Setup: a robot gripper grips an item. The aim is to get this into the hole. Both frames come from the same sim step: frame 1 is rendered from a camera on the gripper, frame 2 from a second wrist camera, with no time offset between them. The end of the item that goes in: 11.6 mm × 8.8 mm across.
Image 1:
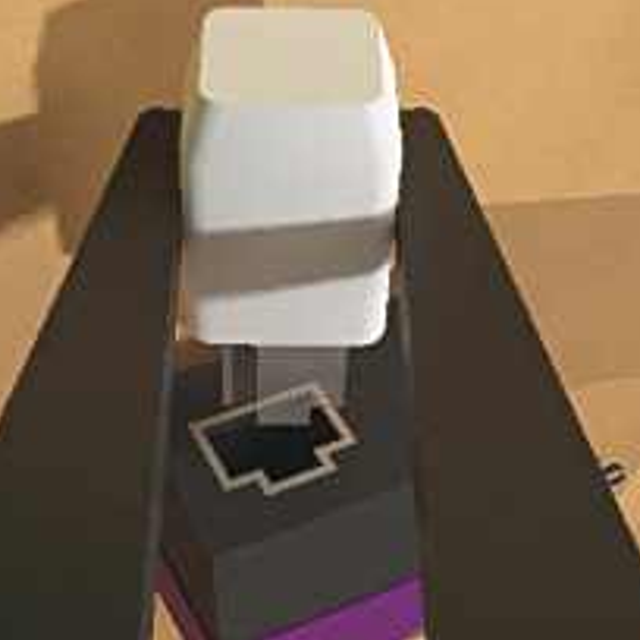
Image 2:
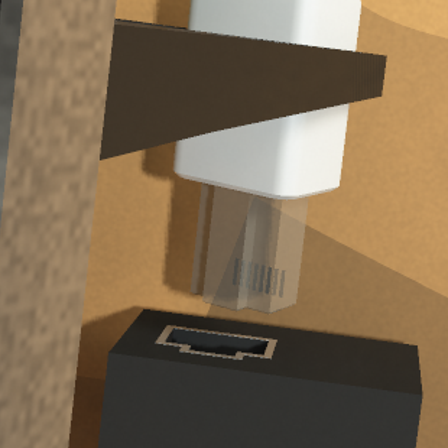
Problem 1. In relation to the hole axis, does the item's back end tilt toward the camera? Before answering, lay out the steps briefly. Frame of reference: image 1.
Tip at (283, 381)
30 mm back along its center line: (288, 178)
If it were straight, that would be at (282, 168)
The difference has a component of 10.1 px toward the camera
At about 7.81 px/mm, that's 10.1 / 7.81 = 1.3 mm
Its back end leans asin(1.3 / 30) = 2° that way, so its tip points away from the camera
=> Yes

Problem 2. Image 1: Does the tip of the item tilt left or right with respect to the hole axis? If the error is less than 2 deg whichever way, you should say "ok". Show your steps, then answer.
Tip at (283, 381)
30 mm back along its center line: (288, 178)
If it were straight, that would be at (282, 168)
The difference has a component of 5.9 px right
At about 11.72 px/mm, that's 5.9 / 11.72 = 0.5 mm
Its back end leans asin(0.5 / 30) = 1° that way, so its tip points left
=> ok

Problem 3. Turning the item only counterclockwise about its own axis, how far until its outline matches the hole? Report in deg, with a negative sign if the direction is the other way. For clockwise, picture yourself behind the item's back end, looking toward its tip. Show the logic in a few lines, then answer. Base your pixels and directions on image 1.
Across its tip, its midline runs from (224, 380) to (342, 381)
Matched to the hole, that would run from (229, 400) to (335, 361)
So it's rolled about 26° clockwise
=> 26

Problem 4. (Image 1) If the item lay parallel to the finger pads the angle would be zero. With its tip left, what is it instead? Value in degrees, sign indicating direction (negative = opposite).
1

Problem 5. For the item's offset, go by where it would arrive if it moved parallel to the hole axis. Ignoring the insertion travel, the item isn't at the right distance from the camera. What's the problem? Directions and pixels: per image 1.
It's too far from the camera.

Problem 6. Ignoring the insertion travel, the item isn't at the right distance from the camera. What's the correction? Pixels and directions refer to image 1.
Bring it closer to the camera.

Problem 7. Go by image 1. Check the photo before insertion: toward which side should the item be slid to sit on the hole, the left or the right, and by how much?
The left, 1.2 mm

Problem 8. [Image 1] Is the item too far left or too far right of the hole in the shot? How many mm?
Right, 1.2 mm

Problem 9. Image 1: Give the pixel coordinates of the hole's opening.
(272, 434)

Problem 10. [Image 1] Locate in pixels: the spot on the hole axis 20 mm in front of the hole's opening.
(270, 308)

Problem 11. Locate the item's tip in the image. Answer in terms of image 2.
(243, 299)

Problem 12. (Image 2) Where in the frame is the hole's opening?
(217, 341)

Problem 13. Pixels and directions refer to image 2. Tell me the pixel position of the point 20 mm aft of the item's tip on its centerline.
(260, 142)

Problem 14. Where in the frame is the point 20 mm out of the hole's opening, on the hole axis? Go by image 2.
(236, 183)

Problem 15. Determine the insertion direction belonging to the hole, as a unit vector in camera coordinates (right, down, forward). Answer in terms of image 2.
[-0.12, 0.99, 0.10]

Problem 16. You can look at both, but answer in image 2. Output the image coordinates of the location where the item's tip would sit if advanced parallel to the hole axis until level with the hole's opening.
(238, 339)

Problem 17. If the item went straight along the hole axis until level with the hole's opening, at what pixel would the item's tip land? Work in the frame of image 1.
(283, 411)
